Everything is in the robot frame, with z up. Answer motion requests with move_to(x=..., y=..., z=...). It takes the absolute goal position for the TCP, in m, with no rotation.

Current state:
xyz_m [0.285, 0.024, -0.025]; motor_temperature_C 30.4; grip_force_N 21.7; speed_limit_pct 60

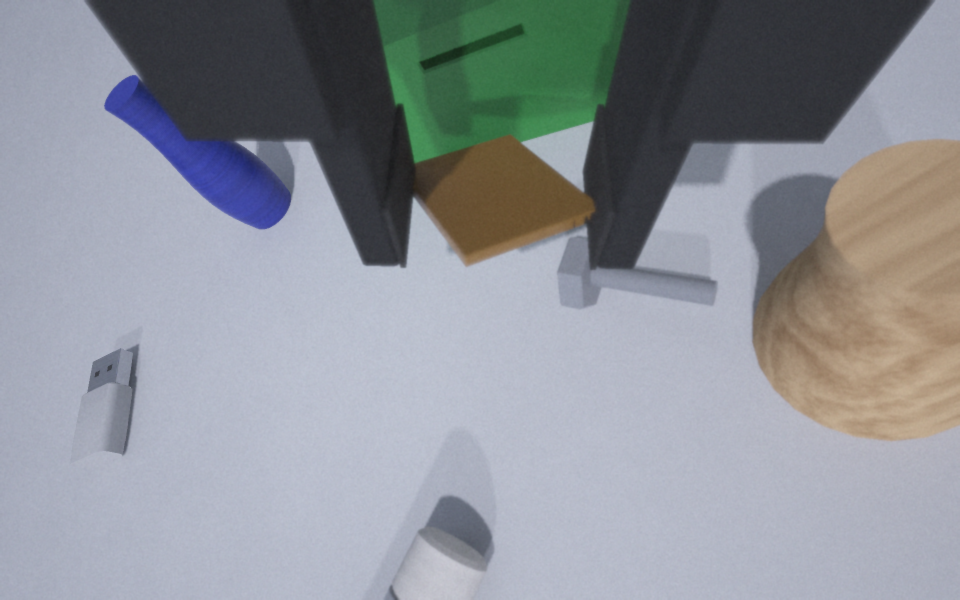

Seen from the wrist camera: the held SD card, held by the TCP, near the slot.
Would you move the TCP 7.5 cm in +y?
move_to(x=0.285, y=0.099, z=-0.025)
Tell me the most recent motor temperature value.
30.4 C
